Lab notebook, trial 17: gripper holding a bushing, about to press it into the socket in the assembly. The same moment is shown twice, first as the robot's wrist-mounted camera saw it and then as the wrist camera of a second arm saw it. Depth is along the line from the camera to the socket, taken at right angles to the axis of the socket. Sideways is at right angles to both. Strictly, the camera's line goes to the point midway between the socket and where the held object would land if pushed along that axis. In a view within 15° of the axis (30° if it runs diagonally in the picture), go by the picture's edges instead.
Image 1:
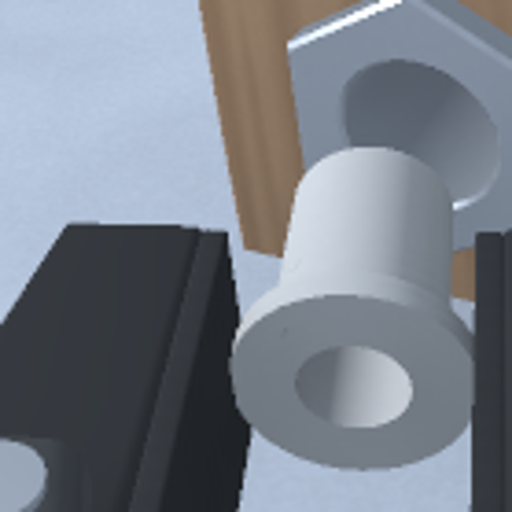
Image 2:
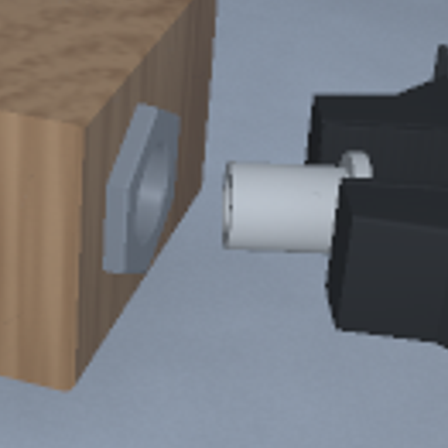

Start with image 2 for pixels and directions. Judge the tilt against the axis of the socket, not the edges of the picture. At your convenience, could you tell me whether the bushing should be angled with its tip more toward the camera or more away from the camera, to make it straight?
Away
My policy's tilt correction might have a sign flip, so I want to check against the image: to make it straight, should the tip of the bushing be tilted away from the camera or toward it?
The tip should be tilted away from the camera.
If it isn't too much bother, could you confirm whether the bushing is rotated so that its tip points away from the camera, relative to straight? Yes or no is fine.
No
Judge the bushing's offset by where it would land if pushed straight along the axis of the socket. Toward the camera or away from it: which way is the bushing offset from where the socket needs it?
Away
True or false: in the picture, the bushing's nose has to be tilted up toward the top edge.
True
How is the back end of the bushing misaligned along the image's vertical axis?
Tilted up
